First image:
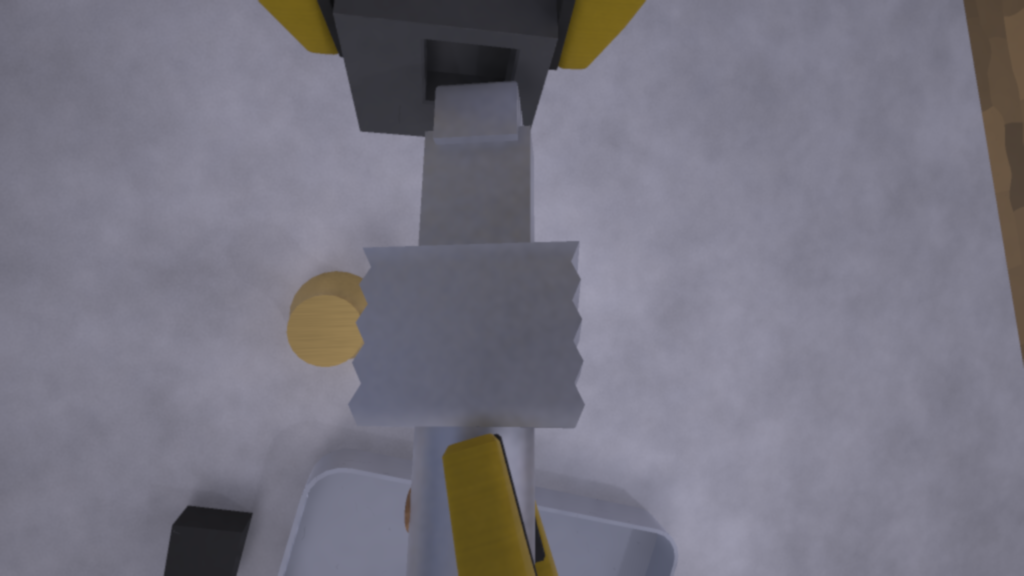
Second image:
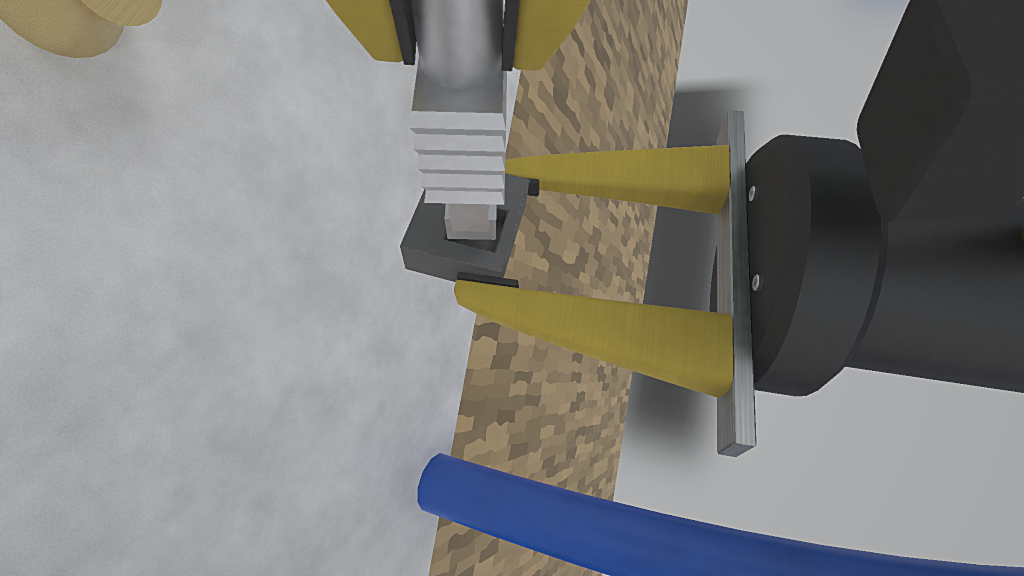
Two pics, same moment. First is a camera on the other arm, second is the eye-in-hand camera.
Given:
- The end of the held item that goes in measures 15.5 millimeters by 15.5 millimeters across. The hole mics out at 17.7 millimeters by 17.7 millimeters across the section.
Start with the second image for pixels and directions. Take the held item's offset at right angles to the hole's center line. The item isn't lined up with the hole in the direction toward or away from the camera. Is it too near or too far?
Too near

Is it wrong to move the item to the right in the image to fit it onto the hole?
No

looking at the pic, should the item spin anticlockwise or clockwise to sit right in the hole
clockwise

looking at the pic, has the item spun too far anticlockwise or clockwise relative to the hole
anticlockwise

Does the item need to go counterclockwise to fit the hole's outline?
No

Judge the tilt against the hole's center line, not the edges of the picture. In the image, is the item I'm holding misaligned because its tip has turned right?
Yes

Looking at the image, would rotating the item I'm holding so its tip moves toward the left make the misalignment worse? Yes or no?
No
